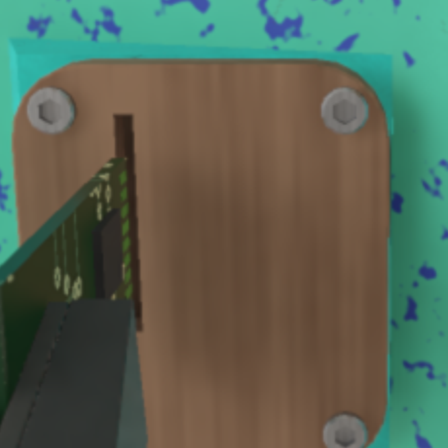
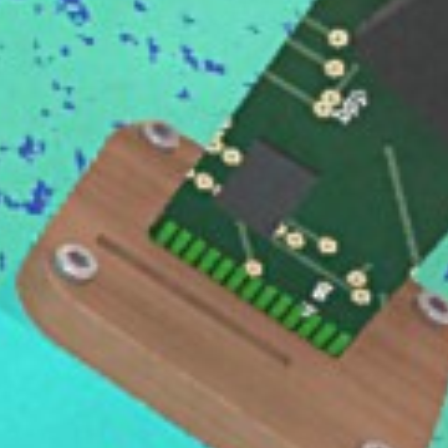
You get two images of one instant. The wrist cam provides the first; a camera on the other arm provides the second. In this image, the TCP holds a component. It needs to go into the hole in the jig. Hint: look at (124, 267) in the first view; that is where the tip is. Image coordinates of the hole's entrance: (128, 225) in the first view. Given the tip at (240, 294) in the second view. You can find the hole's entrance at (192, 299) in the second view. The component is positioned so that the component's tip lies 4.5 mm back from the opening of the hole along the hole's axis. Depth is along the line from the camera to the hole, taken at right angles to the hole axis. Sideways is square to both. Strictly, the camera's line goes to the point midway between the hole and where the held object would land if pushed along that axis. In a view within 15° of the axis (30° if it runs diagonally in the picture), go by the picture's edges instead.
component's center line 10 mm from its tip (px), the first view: (108, 290)
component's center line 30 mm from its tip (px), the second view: (380, 119)
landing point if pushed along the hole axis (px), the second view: (221, 318)
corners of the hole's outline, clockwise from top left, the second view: (100, 233), (292, 358), (287, 368), (94, 242)
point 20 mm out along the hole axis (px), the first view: (96, 268)
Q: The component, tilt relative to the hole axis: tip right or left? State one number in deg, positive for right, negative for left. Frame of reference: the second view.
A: 0
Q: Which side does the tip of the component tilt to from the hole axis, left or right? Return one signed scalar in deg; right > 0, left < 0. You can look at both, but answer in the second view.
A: 0
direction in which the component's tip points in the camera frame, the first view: [0.00, -0.26, 0.97]
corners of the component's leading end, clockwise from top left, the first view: (112, 157), (125, 157), (135, 371), (122, 371)
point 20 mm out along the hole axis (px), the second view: (278, 188)
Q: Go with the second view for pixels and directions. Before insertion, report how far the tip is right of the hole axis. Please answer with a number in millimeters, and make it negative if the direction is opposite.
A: 4.1
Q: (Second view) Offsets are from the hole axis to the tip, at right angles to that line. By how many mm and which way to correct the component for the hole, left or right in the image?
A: 4.1 mm left
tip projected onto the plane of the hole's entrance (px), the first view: (130, 257)
